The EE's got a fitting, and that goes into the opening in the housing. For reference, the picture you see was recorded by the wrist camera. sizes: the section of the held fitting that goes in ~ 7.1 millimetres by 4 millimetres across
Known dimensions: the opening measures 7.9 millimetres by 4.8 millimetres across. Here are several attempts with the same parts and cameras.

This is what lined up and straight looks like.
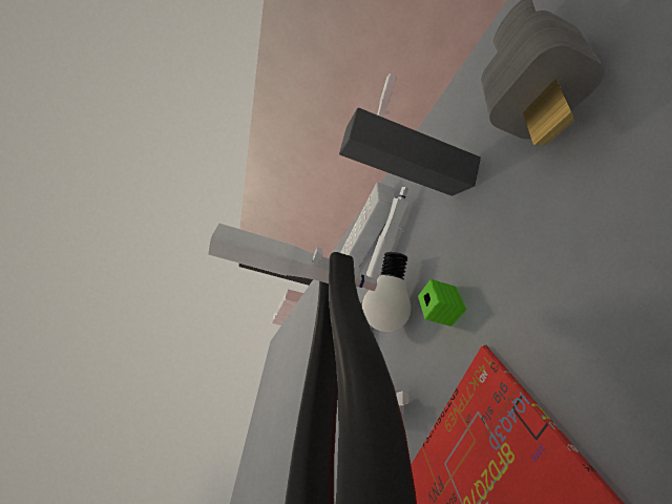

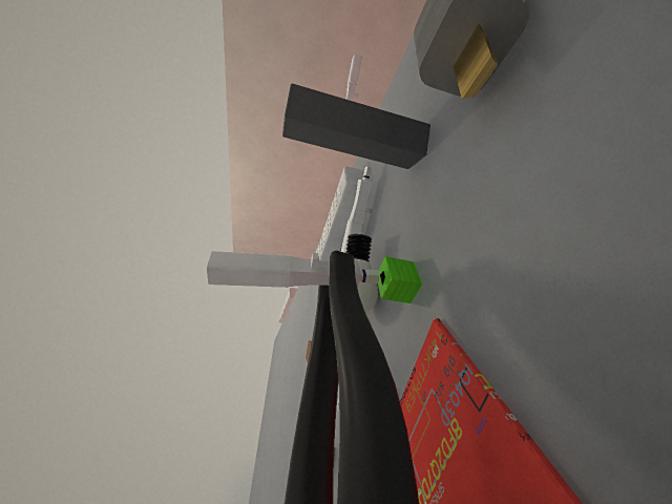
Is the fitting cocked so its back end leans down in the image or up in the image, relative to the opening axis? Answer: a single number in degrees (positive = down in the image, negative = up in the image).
7.1

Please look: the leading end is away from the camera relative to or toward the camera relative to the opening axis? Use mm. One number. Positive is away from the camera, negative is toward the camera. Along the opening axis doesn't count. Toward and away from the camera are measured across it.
2

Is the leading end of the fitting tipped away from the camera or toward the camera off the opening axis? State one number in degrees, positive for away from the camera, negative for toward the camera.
-0.8

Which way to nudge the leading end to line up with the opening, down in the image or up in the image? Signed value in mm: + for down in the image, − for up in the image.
0

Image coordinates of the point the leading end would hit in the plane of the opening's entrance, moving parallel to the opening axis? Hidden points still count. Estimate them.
(381, 276)

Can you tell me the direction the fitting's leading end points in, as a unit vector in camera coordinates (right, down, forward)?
[0.98, 0.06, 0.19]

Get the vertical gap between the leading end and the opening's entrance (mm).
2

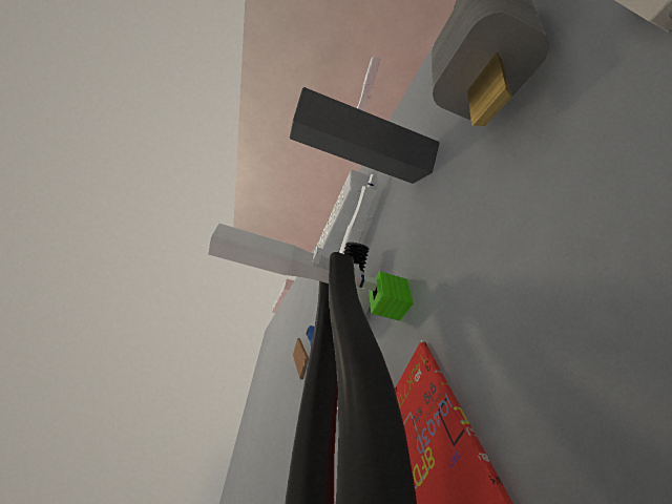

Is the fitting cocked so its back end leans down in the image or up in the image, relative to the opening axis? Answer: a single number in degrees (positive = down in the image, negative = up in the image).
0.0

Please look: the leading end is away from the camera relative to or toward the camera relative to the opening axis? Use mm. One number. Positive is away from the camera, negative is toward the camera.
2

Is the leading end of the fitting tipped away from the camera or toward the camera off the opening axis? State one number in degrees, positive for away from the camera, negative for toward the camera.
0.0

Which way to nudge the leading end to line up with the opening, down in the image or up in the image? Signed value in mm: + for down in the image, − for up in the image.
4

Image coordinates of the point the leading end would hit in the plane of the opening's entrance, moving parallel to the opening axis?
(375, 284)

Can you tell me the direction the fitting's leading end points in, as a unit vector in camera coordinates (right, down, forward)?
[0.94, 0.28, 0.21]

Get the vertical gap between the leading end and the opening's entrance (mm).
0

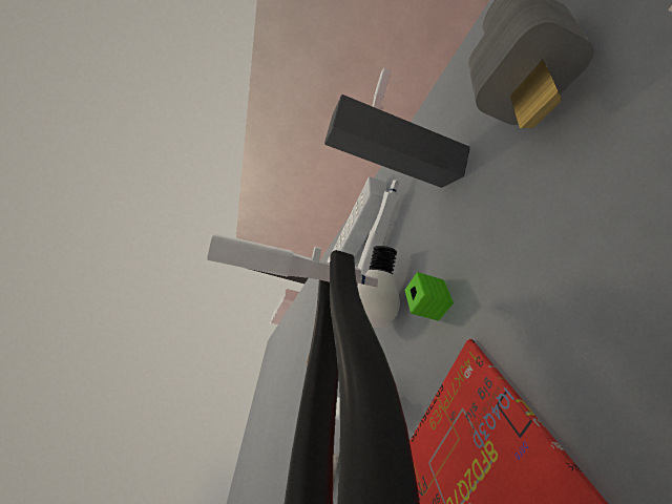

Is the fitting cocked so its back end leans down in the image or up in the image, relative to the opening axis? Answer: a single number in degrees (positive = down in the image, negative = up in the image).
3.4

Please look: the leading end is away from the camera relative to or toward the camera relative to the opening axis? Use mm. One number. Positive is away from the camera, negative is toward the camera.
4

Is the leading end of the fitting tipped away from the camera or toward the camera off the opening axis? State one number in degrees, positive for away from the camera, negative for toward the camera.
0.2

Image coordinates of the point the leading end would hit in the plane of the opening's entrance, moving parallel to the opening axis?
(410, 291)

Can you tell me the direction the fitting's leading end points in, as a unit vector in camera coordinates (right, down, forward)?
[0.95, 0.22, 0.21]

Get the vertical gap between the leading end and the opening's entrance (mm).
19

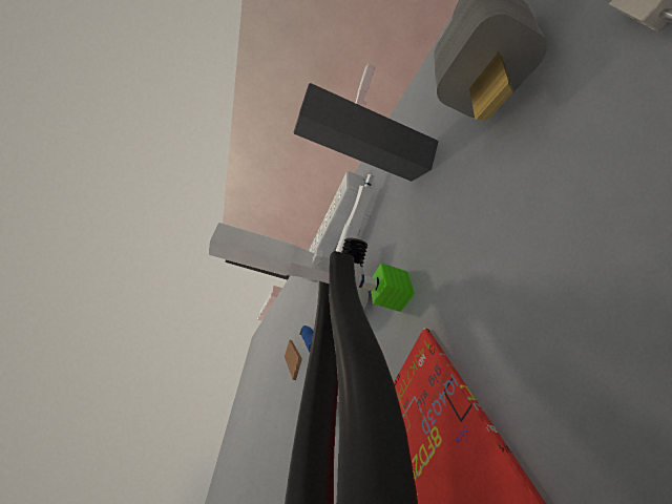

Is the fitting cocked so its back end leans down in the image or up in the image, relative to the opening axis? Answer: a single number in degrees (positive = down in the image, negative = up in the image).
1.1

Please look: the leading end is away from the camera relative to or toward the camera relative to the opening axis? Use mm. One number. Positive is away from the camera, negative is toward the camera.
-1

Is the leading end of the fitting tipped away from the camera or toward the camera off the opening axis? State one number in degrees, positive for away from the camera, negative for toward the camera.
-1.9

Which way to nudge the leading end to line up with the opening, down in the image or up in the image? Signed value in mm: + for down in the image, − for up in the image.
-1

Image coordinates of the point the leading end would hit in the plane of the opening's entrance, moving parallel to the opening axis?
(377, 284)

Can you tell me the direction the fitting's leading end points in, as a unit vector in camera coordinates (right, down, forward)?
[0.94, 0.28, 0.21]

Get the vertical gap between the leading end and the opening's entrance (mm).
1

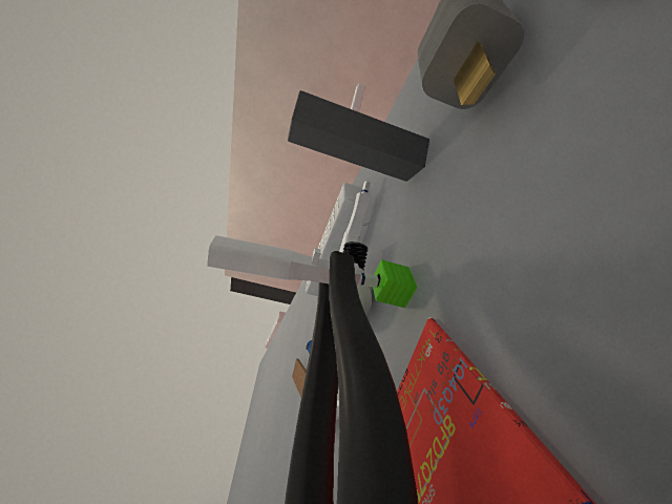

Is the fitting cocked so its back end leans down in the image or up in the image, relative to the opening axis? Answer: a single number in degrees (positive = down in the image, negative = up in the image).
3.9

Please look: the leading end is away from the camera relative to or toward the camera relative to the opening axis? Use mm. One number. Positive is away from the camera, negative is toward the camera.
1

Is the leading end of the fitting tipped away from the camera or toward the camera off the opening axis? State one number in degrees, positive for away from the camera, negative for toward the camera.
-0.6

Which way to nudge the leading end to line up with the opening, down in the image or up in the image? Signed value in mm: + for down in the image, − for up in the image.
-1

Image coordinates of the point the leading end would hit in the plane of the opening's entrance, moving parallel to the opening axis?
(377, 281)

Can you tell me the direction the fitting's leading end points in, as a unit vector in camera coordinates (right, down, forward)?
[0.96, 0.19, 0.20]

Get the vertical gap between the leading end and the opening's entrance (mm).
0
